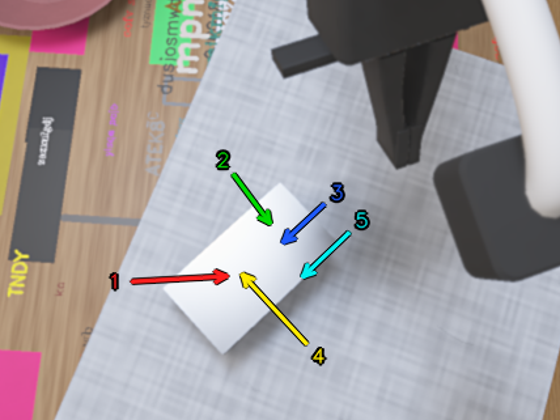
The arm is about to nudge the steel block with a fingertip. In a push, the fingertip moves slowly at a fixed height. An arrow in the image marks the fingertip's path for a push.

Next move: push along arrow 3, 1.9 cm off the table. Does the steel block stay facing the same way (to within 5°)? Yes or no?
Yes
